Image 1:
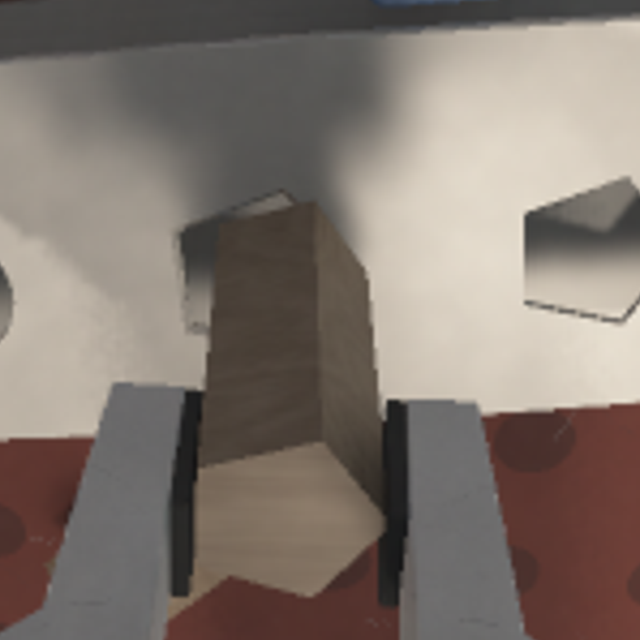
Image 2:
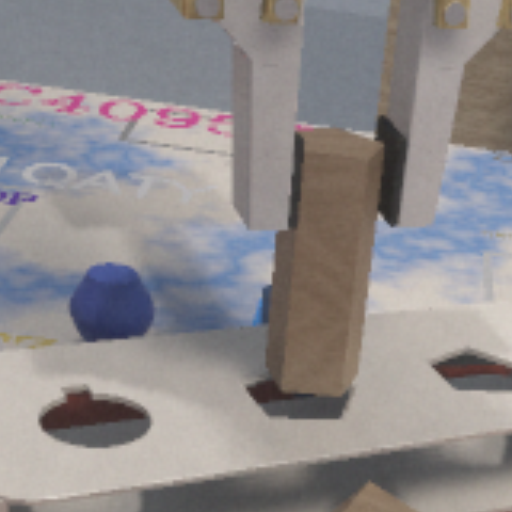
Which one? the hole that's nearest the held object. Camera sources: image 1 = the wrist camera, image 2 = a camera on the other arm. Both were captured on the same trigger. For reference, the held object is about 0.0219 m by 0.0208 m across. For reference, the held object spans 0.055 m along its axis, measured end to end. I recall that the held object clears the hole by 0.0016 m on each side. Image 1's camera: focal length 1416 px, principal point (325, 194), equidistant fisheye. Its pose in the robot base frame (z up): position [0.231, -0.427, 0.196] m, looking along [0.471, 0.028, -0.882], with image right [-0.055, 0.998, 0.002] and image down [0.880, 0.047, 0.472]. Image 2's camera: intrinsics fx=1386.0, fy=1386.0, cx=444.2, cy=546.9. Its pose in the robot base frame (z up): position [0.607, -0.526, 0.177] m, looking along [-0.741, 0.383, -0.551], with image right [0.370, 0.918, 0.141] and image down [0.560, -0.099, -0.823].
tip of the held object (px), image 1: (285, 269)
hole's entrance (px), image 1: (260, 277)
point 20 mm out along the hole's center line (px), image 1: (254, 357)
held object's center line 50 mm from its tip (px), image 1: (283, 493)
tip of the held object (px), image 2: (311, 376)
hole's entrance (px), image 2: (300, 393)
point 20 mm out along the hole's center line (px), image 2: (307, 314)
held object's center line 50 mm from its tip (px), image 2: (333, 165)
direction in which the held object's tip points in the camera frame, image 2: [-0.14, 0.84, 0.52]
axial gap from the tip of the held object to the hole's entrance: 2.6 mm
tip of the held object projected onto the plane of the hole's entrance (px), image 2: (310, 386)
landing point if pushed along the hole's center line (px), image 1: (285, 259)

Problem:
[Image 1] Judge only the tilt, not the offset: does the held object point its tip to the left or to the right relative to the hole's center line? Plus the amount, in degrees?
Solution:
left, 1 degree

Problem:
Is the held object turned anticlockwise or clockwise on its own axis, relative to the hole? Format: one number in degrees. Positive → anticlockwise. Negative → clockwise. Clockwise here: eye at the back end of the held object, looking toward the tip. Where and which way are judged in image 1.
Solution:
-7

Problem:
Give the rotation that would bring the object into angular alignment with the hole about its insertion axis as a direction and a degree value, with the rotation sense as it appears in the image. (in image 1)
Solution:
anticlockwise 7 deg

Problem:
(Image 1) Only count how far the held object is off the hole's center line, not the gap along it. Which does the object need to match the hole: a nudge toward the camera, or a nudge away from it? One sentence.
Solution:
It needs a nudge away from the camera.

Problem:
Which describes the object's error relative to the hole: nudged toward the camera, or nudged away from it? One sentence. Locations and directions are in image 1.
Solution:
It's nudged toward the camera.
